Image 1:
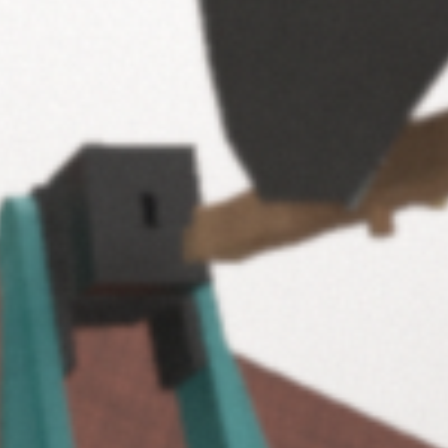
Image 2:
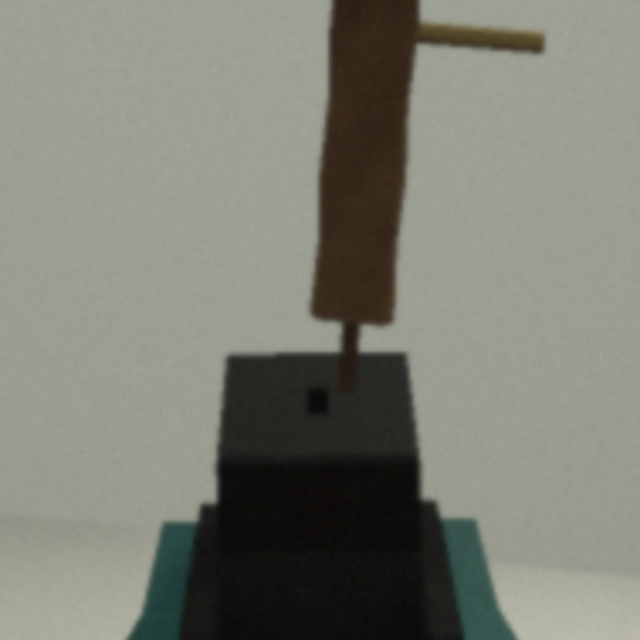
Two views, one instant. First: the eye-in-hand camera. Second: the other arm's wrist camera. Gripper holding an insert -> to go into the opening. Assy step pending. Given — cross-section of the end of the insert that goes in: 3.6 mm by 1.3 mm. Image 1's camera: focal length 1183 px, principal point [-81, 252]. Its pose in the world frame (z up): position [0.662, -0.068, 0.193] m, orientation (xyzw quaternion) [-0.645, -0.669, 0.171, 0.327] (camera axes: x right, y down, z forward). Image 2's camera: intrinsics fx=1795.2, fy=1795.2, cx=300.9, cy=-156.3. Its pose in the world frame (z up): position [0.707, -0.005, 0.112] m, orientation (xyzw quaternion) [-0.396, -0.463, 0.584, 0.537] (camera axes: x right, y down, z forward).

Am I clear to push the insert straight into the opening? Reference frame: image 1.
No. Swing the insert's rear end 5° left and 5° up in the image, pivoting on its tip. Roll it 4° counterclockwise, as seen from its rear end. Shift the insert 2 mm left and 5 mm up in the image. Then push it straight in.
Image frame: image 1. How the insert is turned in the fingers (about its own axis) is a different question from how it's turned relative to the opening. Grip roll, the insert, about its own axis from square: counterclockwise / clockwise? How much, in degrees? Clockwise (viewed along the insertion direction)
Can't tell exactly from this view: somewhere between 17° clockwise and 16° counterclockwise. A closer look or another angle would help.
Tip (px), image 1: [189, 246]
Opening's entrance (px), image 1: [149, 210]
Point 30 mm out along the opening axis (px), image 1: [288, 102]
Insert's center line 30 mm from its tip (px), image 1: [375, 178]
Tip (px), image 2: [347, 379]
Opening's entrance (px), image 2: [317, 400]
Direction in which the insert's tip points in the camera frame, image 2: [-0.06, 0.96, 0.26]
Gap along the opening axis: 4 mm
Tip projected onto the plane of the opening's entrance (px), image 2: [347, 437]
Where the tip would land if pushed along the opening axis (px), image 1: [172, 257]
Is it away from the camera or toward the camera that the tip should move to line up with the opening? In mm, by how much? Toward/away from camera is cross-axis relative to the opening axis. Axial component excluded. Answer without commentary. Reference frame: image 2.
Away, 5 mm
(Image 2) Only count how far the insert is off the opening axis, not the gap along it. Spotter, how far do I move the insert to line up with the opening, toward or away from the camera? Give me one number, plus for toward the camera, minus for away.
-5 mm
